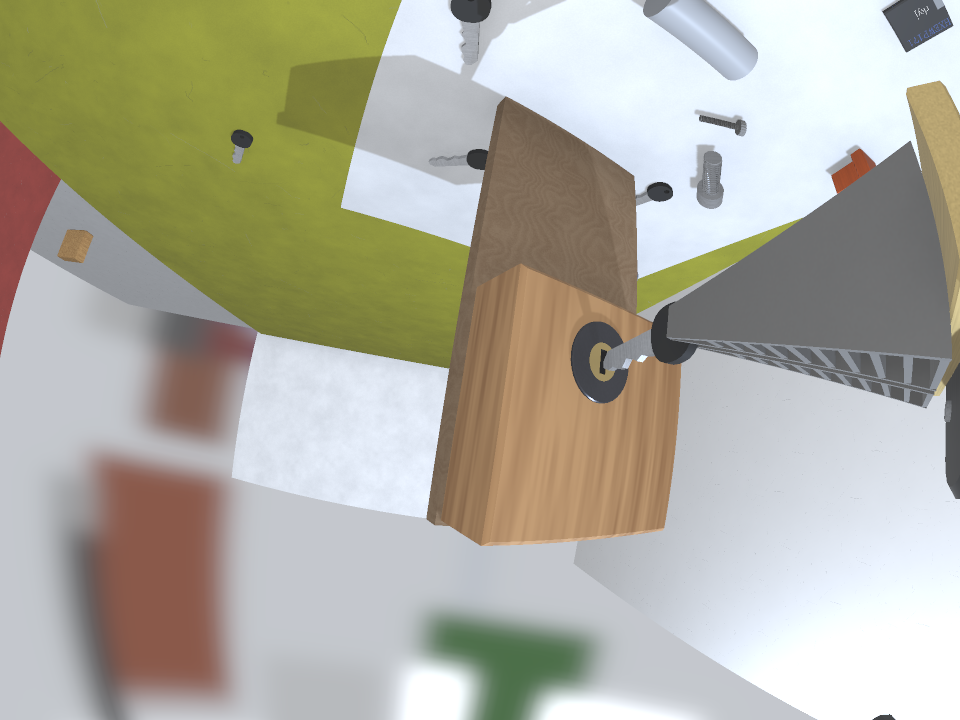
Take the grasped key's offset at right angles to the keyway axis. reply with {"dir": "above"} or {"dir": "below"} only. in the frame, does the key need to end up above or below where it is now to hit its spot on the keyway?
{"dir": "above"}
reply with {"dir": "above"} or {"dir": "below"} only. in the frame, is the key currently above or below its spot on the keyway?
{"dir": "below"}
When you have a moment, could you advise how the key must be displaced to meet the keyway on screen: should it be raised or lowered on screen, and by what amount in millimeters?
Raised, 1.4 mm
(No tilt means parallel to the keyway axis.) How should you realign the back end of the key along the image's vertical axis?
Tilt it down
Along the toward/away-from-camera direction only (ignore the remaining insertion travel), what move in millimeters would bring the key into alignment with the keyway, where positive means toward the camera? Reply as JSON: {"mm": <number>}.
{"mm": -1.0}
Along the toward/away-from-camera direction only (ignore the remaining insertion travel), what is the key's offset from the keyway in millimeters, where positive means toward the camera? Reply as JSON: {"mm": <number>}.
{"mm": 1.0}
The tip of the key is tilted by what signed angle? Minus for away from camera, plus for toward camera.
-9°
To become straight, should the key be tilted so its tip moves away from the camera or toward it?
It should be tilted so its tip moves toward the camera.
